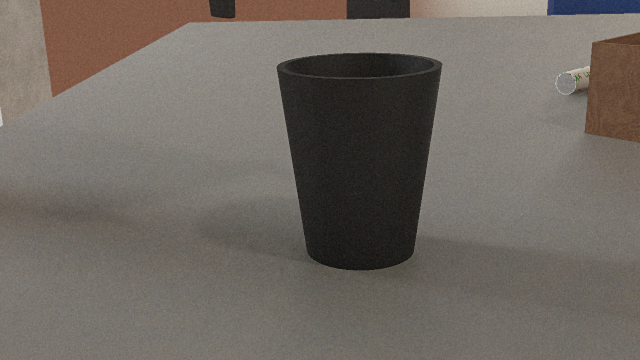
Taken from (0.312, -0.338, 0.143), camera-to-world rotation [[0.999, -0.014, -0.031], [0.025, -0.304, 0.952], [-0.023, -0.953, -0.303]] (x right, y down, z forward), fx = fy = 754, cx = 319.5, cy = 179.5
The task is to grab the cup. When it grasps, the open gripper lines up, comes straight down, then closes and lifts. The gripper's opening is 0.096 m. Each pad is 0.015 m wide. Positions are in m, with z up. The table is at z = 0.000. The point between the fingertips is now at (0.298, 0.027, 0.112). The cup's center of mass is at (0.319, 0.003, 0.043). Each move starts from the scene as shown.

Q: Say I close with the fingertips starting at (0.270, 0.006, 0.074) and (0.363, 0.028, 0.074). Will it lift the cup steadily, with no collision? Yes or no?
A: Yes

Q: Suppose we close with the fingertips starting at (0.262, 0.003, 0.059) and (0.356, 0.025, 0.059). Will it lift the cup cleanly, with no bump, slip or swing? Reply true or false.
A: true

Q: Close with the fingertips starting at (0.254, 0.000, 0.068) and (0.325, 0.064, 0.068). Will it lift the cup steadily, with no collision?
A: No.
